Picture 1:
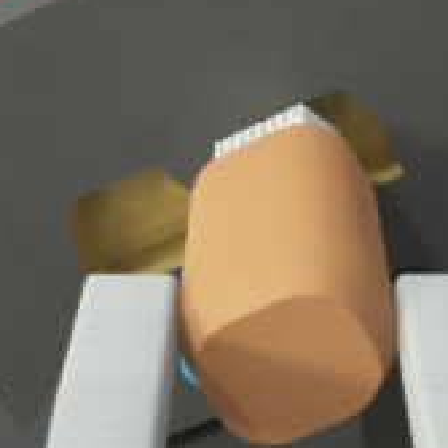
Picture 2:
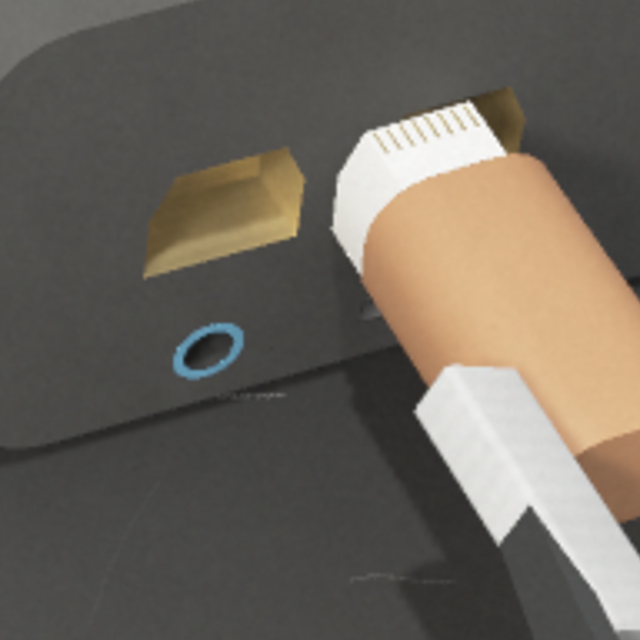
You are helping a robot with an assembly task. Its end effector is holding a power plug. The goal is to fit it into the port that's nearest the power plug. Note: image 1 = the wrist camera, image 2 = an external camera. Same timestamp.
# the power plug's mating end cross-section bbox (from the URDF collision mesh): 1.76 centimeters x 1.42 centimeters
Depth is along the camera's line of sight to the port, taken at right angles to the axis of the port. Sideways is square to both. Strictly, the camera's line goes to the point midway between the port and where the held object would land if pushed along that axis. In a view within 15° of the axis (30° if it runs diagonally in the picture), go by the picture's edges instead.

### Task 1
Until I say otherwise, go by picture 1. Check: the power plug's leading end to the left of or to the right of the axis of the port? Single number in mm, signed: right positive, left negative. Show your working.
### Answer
Tip at [283, 168], port at [317, 154]
Gap along the axis ≈ 0.5 mm
Pushed straight in, it lands at [283, 166]
Its miss has a component of 35.2 px left
Scale that way ≈ 7.66 px/mm
Offset = 35.2 / 7.66 = 4.6 mm
Answer: -4.6
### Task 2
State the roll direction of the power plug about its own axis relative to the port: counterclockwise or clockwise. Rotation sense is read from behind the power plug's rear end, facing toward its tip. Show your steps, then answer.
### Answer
Across its tip, its midline runs from [223, 195] to [344, 140]
Matched to the port, that would run from [222, 193] to [345, 142]
So it's rolled about 2° counterclockwise
Answer: Counterclockwise
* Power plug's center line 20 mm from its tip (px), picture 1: [284, 239]
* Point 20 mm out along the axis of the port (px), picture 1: [323, 224]
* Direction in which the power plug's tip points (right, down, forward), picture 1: [0.00, -0.40, 0.92]
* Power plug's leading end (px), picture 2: [410, 161]
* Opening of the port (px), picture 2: [447, 149]
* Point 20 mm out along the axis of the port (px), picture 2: [533, 275]
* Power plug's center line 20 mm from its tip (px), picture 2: [495, 288]
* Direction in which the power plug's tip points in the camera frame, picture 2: [-0.32, -0.72, 0.61]
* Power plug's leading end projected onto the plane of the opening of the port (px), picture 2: [408, 158]
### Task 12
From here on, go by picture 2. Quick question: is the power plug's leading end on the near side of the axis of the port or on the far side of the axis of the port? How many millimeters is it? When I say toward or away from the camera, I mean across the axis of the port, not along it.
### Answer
2.6 mm to the near side
